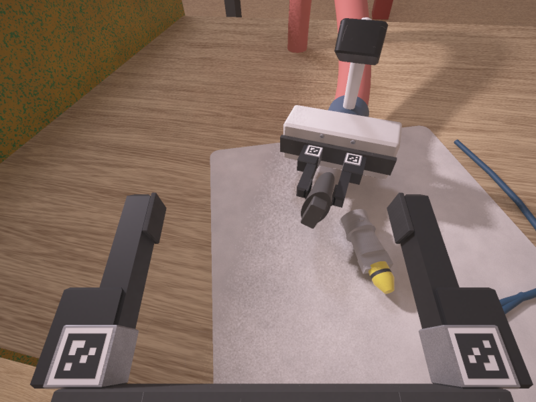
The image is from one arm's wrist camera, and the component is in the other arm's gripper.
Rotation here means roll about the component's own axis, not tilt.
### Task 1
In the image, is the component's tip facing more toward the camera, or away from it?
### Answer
toward
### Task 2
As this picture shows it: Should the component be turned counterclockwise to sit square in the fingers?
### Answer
yes
